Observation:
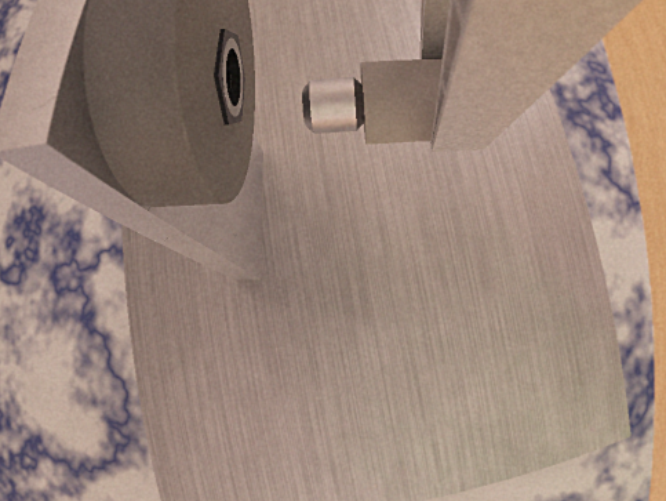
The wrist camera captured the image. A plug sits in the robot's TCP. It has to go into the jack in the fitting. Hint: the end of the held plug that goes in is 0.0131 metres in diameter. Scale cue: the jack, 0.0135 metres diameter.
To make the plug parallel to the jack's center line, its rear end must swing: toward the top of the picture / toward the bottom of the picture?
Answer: down
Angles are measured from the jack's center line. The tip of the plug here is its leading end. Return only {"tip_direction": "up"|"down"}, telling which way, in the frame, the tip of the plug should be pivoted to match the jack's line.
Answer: {"tip_direction": "up"}
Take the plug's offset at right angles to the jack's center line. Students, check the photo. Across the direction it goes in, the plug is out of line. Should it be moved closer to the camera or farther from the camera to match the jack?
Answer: Closer
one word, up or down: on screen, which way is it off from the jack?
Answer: down
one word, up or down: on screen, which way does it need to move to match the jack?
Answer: up
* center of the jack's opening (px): [233, 77]
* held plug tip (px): [304, 107]
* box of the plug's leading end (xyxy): [302, 88, 306, 126]
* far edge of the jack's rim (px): [240, 77]
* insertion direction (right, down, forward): [-1.00, 0.03, -0.02]
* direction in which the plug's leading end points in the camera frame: [-1.00, 0.07, -0.01]
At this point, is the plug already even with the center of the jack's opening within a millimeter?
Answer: no
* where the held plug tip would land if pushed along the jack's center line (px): [242, 111]
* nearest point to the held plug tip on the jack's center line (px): [300, 72]
